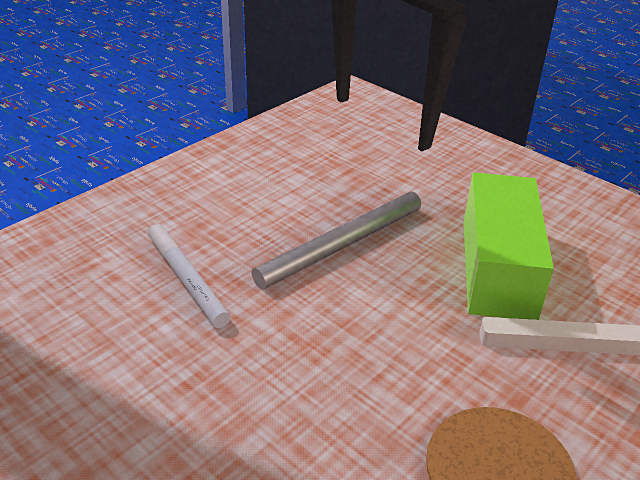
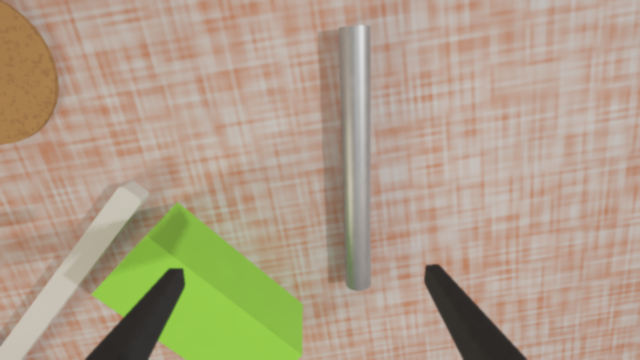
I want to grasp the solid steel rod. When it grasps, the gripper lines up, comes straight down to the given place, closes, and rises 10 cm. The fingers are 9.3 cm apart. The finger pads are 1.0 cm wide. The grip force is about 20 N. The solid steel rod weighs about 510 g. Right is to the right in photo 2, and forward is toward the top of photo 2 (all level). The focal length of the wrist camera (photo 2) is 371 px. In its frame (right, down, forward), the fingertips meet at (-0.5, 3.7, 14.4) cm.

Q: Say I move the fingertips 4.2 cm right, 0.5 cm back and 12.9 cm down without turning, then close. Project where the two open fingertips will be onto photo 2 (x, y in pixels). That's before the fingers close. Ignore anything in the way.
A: (299, 181) and (427, 180)

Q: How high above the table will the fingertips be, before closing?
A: 1.8 cm

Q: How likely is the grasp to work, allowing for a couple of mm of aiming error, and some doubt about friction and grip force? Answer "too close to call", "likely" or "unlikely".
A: unlikely
